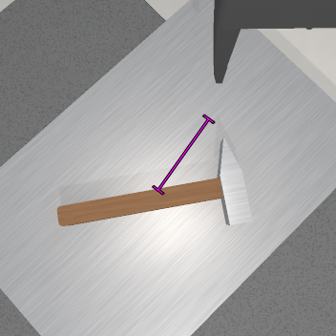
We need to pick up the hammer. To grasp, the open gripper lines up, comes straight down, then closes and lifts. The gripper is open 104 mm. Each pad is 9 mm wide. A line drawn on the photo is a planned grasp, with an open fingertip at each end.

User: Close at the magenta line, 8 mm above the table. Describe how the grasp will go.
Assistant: A finger hits the hammer on the way in.
